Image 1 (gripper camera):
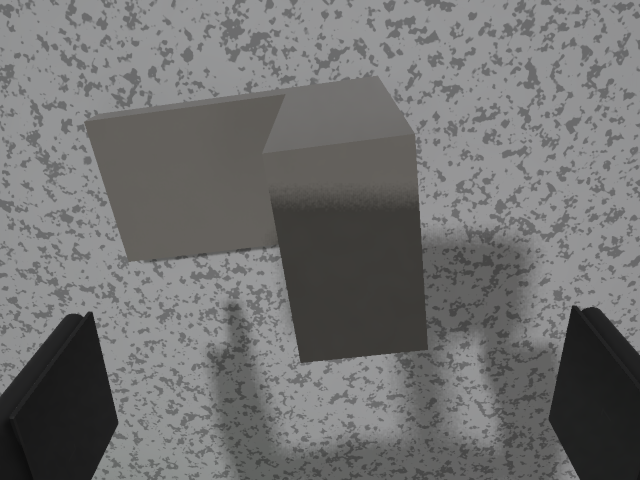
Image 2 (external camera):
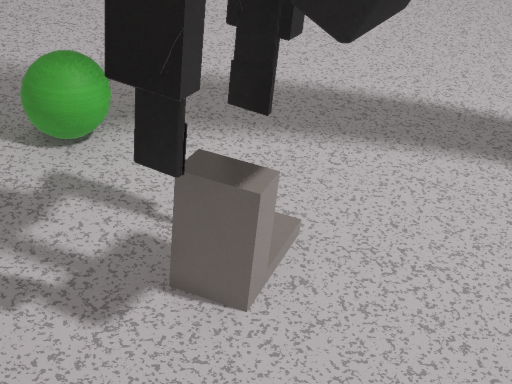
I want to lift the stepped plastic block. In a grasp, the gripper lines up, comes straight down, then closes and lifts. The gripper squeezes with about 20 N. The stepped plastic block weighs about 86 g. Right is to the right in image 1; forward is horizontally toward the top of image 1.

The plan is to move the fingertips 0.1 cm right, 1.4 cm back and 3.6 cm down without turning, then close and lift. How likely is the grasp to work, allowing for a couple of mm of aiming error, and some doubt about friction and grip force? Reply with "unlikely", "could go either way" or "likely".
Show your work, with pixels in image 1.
Open fingertips: (177, 321) and (493, 317)
Their height above the table: 4.3 cm
Way in: clear.
The fingers overlap it by 2.5 cm from their tips.
Width at the pads: 2.4 cm
Once gripped, the pads press on it head-on.
Weight: about 86 g
Center of mass: (305, 190), 2.2 cm horizontally from the middle of where it's gripped
The pads can hold that.
Answer: likely
